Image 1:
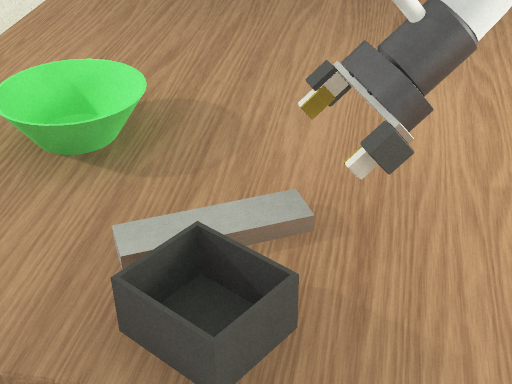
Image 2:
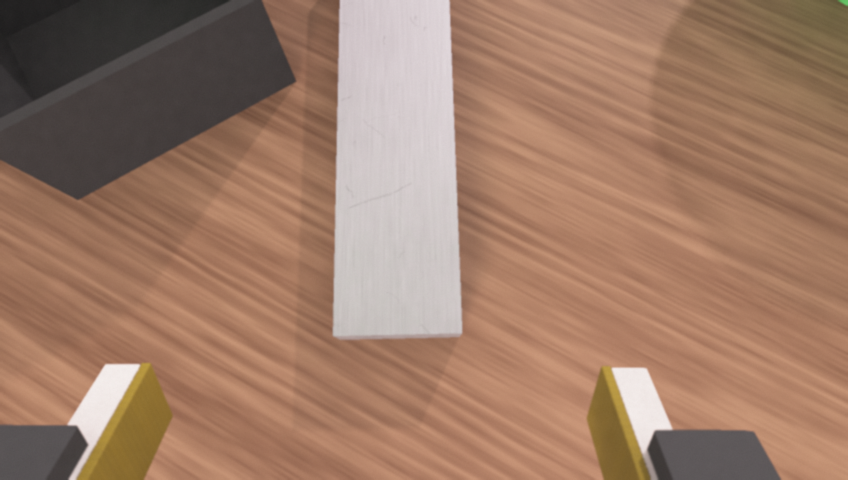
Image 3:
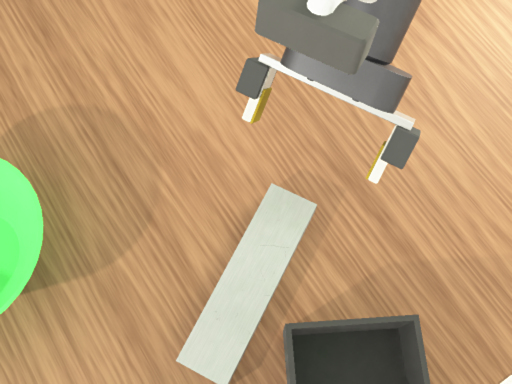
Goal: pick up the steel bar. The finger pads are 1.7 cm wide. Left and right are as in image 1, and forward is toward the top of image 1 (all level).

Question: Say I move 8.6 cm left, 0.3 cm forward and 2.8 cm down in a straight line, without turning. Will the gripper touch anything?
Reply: No.
